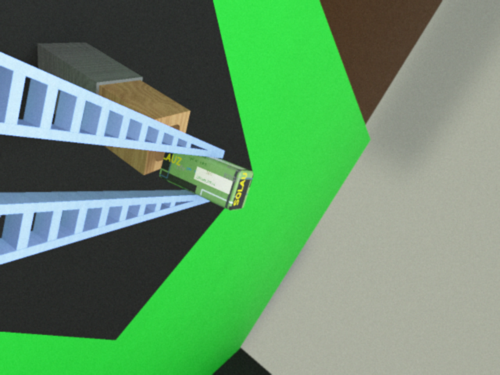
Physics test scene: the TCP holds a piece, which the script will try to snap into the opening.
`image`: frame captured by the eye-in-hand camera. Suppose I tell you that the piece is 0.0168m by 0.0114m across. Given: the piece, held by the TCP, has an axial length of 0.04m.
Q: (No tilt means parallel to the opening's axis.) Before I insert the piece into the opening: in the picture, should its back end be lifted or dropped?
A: Dropped

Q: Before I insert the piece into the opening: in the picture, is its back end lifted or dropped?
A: Lifted

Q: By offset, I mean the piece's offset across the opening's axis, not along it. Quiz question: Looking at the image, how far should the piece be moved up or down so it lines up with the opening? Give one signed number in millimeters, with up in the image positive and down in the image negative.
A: +5.8 mm

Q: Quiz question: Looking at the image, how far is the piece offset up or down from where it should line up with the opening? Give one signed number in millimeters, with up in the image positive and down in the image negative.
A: -5.8 mm

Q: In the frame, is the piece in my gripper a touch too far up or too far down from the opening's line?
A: down

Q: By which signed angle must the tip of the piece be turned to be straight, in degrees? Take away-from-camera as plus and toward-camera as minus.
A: -8.0°

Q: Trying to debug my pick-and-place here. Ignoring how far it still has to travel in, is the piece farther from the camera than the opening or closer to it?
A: Closer

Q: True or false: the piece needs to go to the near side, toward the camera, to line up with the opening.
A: False

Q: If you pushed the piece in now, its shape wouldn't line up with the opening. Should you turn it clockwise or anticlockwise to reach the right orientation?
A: Turn it anticlockwise.

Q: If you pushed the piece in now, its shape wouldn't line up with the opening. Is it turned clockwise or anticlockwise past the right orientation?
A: It's turned clockwise past it.
